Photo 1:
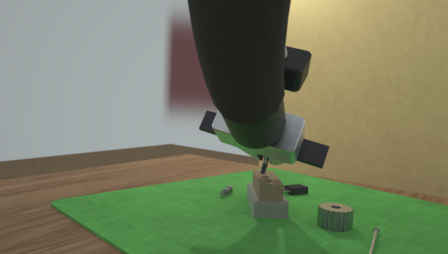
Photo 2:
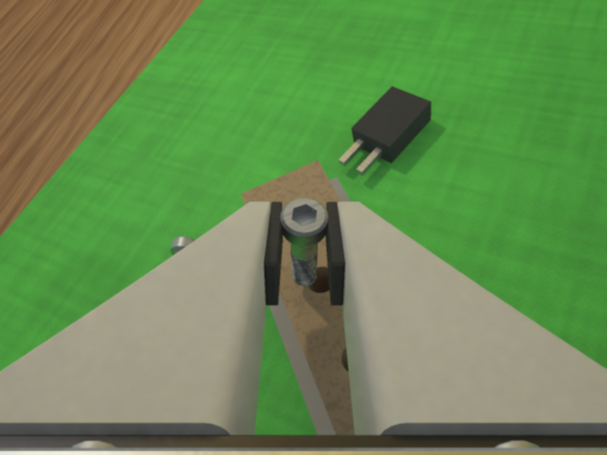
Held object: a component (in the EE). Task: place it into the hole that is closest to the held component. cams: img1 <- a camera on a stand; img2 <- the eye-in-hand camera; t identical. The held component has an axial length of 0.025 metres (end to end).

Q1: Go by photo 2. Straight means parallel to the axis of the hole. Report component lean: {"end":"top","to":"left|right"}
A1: {"end":"top","to":"right"}
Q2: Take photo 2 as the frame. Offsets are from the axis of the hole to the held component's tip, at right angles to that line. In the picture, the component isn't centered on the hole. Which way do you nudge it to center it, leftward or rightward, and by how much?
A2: Rightward, 3.3 mm
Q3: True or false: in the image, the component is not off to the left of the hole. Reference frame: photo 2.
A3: False
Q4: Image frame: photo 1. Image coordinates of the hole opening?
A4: (265, 176)
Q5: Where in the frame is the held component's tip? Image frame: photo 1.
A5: (262, 173)
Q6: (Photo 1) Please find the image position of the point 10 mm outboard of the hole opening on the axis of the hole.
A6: (266, 167)
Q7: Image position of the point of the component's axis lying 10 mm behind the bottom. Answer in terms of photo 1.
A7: (264, 164)
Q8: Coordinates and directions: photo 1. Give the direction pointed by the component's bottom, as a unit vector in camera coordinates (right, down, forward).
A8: [-0.25, 0.96, 0.14]
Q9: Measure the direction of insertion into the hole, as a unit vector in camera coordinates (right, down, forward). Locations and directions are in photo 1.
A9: [-0.05, 1.00, 0.08]
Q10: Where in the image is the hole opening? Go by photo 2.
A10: (321, 279)
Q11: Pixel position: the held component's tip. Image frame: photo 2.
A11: (304, 275)
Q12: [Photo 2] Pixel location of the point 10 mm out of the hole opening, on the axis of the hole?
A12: (313, 259)
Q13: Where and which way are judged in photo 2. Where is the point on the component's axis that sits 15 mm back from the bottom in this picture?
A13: (304, 241)
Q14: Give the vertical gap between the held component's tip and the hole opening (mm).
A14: 3.0
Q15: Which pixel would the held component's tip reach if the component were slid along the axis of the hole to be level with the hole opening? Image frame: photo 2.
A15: (306, 281)
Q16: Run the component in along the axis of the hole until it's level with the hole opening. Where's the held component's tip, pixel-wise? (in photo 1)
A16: (262, 176)
